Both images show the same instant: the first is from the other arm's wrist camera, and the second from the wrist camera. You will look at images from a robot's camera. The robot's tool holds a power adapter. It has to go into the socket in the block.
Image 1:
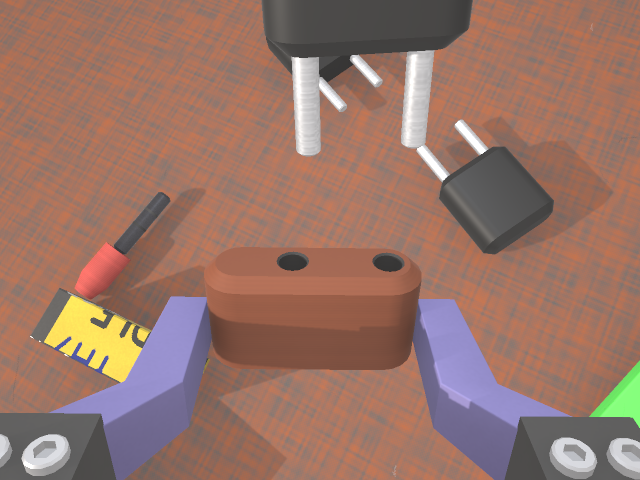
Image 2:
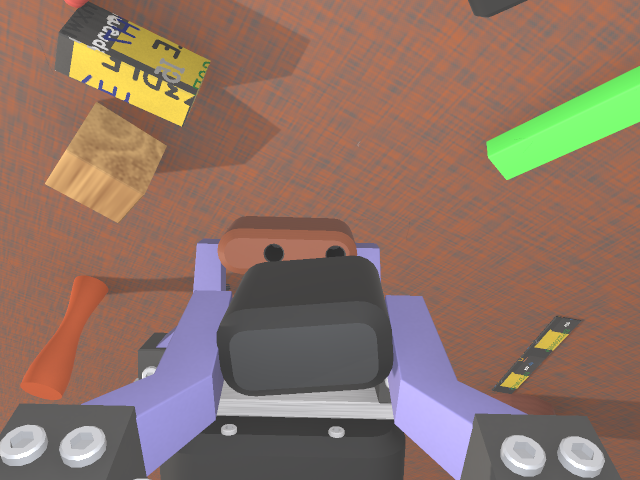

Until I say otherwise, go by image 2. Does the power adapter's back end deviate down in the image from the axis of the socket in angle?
Yes

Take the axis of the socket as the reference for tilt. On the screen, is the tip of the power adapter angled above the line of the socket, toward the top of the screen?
Yes

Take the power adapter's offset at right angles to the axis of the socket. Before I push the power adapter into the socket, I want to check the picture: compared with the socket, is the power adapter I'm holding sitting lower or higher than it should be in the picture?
higher

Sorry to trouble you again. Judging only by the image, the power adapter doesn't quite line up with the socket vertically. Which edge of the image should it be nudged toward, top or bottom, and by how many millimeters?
Bottom, 2.9 mm

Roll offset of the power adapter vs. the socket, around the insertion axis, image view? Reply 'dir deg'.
ccw 7

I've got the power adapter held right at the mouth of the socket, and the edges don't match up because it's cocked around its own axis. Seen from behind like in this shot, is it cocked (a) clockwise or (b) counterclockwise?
b

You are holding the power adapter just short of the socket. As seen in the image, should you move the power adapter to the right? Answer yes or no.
No

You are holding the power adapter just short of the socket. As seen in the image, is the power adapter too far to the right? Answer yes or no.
Yes

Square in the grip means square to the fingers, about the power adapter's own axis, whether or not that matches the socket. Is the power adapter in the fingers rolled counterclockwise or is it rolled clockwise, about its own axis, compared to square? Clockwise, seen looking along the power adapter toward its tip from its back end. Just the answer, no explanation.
Counterclockwise

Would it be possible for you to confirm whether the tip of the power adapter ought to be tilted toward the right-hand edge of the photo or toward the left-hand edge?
It ought to be tilted toward the left-hand edge.

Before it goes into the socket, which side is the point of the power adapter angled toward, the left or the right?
It's angled toward the right.
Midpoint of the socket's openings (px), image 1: (340, 261)
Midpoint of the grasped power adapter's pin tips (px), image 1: (361, 148)
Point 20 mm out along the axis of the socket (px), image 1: (344, 170)
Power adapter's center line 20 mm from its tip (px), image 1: (364, 33)
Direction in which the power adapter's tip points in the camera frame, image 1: [0.02, 0.81, 0.58]
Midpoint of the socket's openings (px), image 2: (304, 254)
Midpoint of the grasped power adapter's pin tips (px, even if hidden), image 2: (314, 266)
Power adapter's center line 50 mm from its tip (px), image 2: (304, 352)
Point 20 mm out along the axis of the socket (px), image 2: (303, 273)
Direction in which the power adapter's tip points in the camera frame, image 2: [0.03, -0.26, 0.97]
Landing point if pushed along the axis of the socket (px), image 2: (314, 245)
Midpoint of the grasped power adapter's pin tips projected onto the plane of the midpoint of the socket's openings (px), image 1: (354, 252)

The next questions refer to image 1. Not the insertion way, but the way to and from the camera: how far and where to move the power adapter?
3.2 mm closer to the camera

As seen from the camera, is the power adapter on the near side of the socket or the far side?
far

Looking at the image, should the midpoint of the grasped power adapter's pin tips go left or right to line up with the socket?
Left
